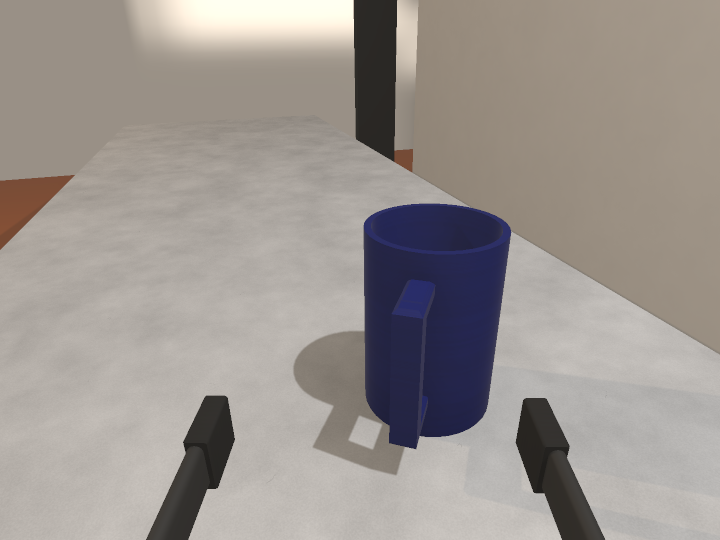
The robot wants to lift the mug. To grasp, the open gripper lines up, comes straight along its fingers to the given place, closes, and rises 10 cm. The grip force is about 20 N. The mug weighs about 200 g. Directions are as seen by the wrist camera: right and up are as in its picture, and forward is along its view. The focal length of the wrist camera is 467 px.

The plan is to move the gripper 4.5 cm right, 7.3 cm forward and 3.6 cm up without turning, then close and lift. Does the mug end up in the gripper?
Yes

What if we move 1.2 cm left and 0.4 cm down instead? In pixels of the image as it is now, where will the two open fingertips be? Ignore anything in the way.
(189, 431) and (475, 434)

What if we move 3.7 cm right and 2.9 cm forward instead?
(363, 391) and (599, 392)
